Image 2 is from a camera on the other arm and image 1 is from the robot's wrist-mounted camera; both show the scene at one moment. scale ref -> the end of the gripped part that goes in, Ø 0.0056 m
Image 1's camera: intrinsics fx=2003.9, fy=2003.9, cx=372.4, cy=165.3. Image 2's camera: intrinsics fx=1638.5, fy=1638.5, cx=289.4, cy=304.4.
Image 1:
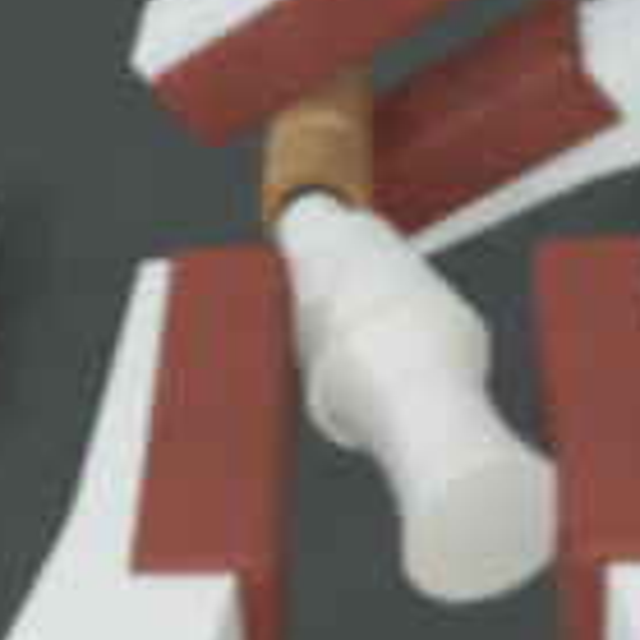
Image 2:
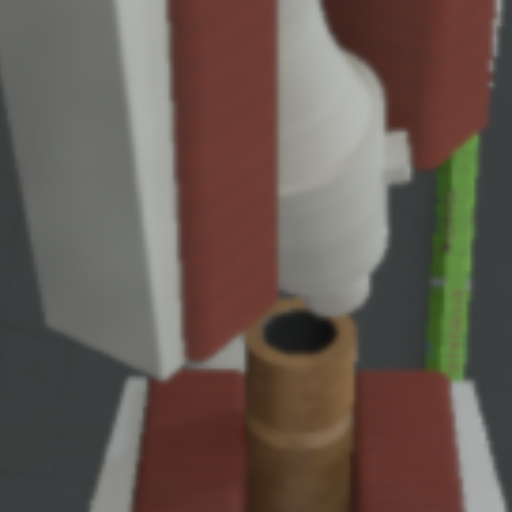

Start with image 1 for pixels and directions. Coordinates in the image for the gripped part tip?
(312, 222)

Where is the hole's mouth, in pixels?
(317, 214)

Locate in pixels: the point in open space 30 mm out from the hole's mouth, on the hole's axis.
(307, 453)

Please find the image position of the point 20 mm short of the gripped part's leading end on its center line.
(397, 370)

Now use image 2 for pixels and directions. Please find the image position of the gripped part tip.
(335, 289)

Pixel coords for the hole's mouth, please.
(299, 331)

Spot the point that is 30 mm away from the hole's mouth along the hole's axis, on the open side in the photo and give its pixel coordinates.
(302, 5)

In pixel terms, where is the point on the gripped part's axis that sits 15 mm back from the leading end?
(298, 168)

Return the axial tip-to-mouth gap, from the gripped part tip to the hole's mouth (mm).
5.8 mm

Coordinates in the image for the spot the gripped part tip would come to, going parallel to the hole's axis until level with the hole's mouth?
(334, 346)

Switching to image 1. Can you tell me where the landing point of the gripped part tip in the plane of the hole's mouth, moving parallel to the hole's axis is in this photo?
(313, 182)

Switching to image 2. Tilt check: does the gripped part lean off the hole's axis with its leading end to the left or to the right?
right

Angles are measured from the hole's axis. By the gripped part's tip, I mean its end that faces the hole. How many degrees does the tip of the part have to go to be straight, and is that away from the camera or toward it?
16.5°, toward the camera

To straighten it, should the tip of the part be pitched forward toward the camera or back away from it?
The tip should be pitched forward toward the camera.

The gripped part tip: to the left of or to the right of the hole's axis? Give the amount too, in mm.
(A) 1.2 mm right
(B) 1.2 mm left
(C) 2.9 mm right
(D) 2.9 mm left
C

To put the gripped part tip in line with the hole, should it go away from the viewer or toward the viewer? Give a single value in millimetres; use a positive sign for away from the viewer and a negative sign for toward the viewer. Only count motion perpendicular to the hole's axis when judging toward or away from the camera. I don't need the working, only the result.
1.8
